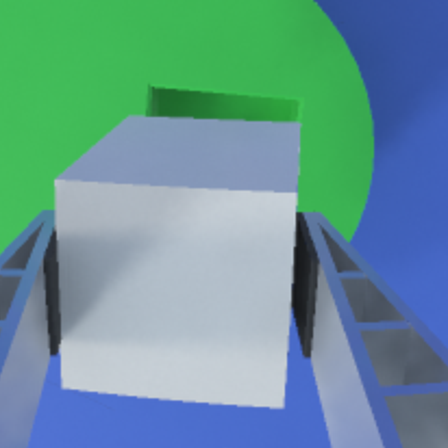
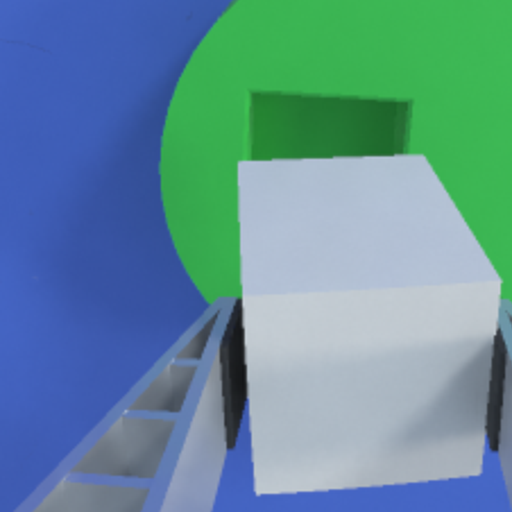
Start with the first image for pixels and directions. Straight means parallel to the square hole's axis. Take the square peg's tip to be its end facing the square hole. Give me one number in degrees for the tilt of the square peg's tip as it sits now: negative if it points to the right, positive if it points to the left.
-5°
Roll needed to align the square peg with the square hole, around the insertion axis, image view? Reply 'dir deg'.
cw 4
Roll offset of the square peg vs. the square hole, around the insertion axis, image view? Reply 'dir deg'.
ccw 4
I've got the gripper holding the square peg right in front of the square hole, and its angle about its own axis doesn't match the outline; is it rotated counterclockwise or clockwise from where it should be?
It's rotated 4° counterclockwise from where it should be.
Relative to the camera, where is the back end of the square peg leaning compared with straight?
Toward the camera
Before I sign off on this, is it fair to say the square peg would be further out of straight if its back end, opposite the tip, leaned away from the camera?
No
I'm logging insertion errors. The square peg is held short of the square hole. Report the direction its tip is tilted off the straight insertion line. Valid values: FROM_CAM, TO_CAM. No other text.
FROM_CAM
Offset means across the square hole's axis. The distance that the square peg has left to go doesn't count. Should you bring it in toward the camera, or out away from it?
Out away from it
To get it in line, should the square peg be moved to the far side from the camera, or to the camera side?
To the far side from the camera, 2.6 mm.
